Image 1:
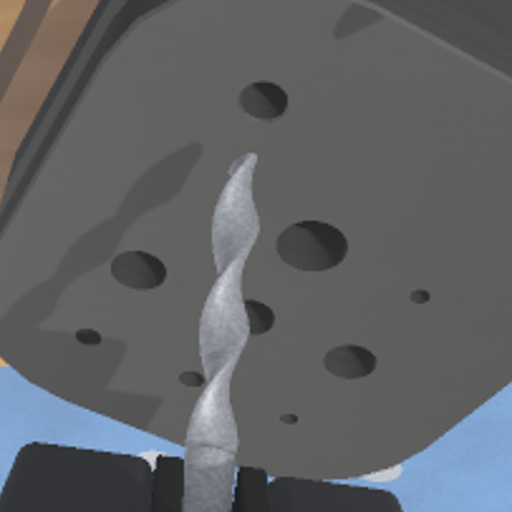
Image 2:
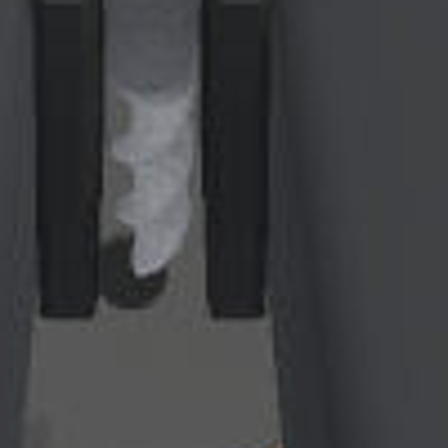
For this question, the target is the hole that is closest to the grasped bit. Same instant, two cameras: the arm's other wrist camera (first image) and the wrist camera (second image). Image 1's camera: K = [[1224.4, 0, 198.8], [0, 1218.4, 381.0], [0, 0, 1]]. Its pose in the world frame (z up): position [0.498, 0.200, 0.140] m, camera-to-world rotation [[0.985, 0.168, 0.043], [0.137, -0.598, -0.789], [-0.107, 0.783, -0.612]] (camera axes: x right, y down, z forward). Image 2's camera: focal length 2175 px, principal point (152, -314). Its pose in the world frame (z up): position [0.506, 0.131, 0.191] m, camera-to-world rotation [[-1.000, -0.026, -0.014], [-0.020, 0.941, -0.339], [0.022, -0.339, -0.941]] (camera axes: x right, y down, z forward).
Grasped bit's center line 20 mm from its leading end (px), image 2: (152, 140)
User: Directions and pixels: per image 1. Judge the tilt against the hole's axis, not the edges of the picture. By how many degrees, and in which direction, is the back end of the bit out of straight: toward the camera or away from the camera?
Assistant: 11°, away from the camera
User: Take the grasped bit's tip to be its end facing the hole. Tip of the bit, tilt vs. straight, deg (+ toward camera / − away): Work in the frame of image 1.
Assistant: 11°
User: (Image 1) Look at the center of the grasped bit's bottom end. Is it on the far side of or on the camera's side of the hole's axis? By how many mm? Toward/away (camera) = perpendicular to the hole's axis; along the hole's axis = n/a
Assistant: 1.0 mm to the far side
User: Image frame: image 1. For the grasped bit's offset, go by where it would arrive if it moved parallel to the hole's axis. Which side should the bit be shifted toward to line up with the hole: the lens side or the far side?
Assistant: the lens side
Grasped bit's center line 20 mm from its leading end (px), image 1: (223, 338)
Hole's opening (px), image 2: (130, 271)
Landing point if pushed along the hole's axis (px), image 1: (250, 108)
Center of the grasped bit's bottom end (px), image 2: (152, 242)
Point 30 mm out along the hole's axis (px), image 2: (136, 224)
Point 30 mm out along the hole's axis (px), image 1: (238, 319)
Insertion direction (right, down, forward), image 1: [0.11, -0.78, 0.61]
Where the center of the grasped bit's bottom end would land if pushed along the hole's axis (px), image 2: (149, 254)
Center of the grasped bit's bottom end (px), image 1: (242, 165)
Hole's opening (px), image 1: (264, 102)
